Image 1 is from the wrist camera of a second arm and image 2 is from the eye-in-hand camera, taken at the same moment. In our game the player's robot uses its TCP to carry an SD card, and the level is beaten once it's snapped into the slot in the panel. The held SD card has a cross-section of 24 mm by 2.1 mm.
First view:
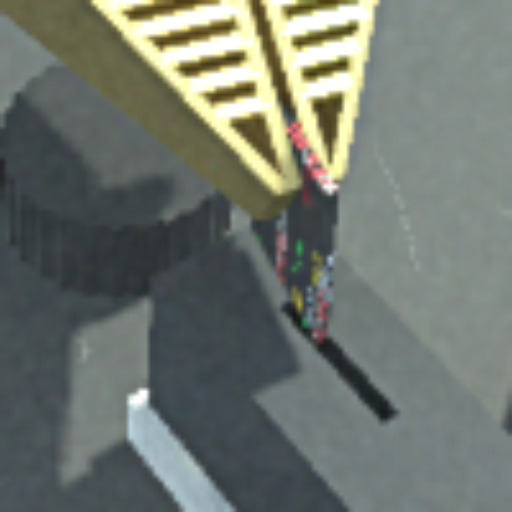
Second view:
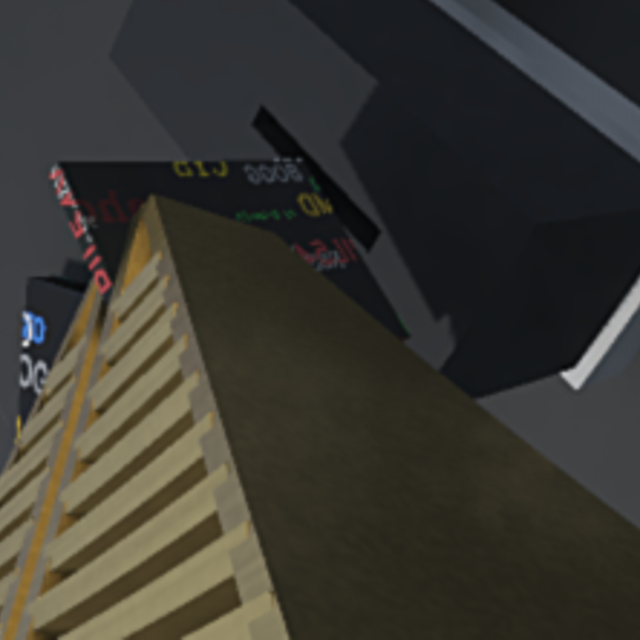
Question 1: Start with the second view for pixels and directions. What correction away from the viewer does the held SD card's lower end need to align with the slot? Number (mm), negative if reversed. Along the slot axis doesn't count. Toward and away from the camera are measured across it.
+10

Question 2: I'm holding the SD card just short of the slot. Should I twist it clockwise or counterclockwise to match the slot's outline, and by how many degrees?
Counterclockwise, 14 degrees.

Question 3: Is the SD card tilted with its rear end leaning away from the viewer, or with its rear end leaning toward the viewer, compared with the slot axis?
toward

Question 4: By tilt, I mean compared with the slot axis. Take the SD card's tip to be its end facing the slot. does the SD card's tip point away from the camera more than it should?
yes
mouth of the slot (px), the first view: (337, 359)
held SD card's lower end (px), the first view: (287, 281)
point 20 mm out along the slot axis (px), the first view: (351, 277)
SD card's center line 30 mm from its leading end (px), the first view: (295, 143)
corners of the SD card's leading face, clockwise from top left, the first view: (250, 228), (263, 224), (327, 338), (314, 342)
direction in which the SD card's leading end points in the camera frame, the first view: [-0.04, 0.75, 0.66]
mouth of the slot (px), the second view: (312, 174)
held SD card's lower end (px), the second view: (349, 249)
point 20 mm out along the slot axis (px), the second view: (173, 174)
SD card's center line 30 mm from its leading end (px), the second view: (119, 275)
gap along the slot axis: 4 mm
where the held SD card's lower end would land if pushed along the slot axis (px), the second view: (377, 247)
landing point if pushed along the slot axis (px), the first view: (285, 299)

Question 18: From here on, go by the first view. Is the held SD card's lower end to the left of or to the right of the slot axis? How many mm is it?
left, 9 mm
